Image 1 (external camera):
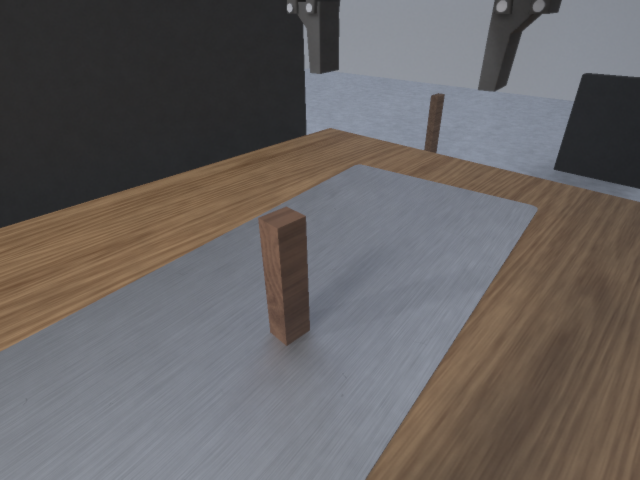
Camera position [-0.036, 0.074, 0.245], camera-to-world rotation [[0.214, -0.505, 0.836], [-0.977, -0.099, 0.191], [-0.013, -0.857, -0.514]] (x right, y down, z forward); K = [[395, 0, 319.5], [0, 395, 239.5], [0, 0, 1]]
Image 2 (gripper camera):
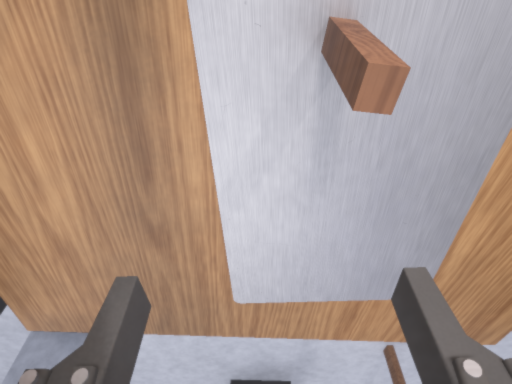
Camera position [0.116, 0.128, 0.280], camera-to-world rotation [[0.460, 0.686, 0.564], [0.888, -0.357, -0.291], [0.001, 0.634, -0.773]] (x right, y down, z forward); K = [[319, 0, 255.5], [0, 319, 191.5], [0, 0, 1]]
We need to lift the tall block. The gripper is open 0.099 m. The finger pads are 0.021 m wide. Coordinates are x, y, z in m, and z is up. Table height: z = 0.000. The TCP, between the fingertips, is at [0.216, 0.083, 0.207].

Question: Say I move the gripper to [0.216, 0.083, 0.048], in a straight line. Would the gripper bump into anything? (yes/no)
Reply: no

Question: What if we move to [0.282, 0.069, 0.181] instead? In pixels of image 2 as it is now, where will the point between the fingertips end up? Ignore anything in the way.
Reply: [295, 315]
